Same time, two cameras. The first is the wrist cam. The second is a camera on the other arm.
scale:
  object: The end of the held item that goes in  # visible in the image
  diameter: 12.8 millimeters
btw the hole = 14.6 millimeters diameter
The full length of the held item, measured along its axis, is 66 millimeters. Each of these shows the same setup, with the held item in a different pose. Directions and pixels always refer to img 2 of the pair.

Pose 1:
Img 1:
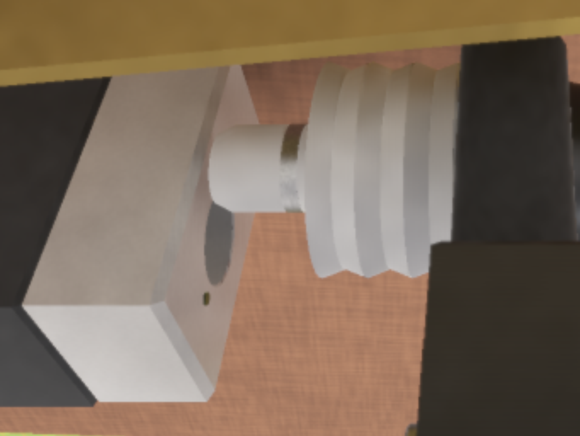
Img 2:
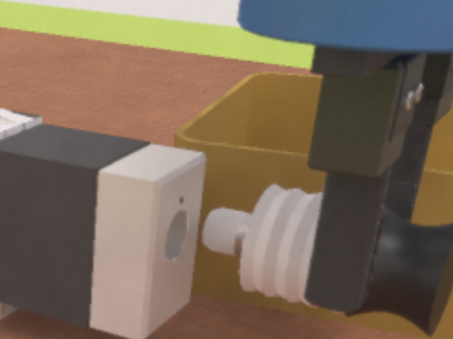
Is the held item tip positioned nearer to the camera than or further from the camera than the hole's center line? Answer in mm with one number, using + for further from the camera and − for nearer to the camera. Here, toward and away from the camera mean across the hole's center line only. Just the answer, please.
16
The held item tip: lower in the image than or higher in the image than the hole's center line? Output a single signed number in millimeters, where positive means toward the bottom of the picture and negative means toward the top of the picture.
-4
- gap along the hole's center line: 3 mm

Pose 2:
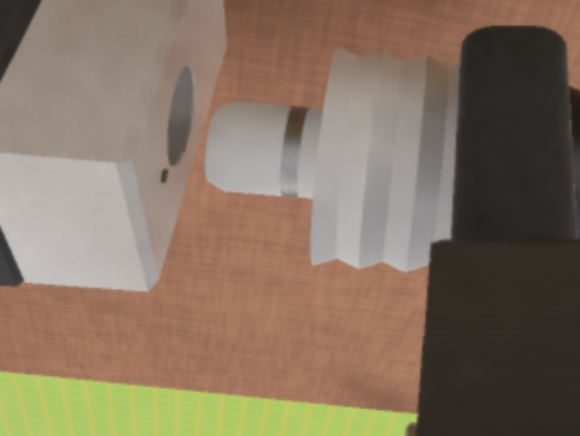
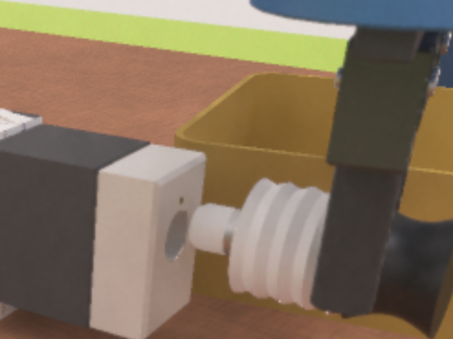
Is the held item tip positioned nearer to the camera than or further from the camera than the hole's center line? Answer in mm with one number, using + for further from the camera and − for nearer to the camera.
-2
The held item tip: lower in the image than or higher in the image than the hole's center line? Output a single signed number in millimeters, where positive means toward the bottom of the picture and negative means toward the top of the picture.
-4
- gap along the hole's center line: 6 mm

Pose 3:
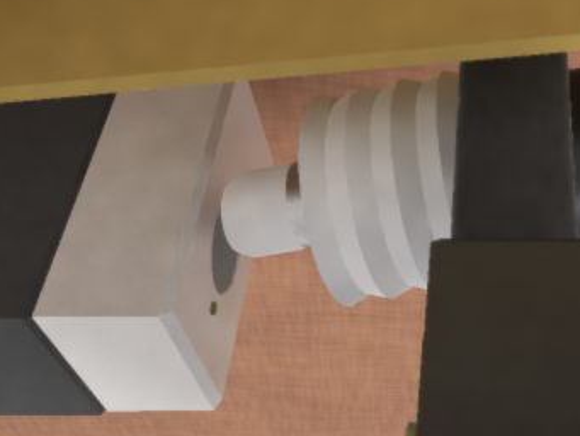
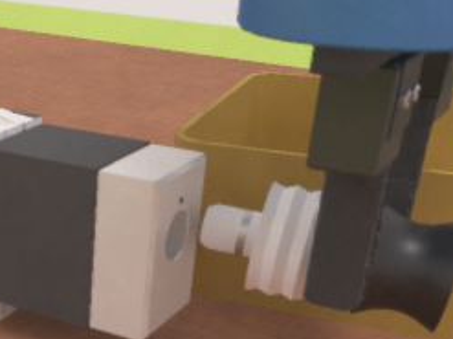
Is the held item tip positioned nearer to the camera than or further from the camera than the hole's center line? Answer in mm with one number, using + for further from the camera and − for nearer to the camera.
9
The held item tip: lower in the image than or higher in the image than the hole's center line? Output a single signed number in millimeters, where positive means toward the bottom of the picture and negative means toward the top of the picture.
-5
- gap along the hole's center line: 4 mm

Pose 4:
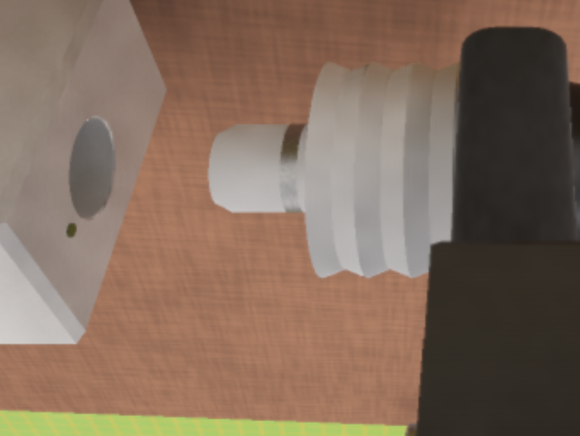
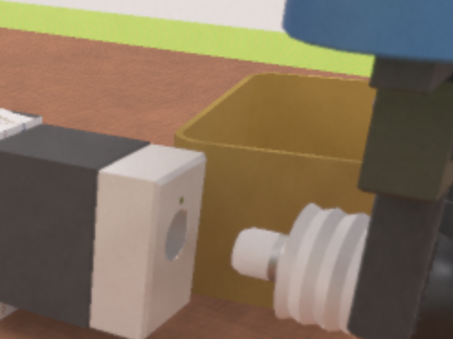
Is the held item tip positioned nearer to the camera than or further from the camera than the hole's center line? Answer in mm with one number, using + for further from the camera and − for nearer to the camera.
0
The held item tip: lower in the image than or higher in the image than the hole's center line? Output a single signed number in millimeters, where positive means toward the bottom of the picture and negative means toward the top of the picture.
0
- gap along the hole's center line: 19 mm
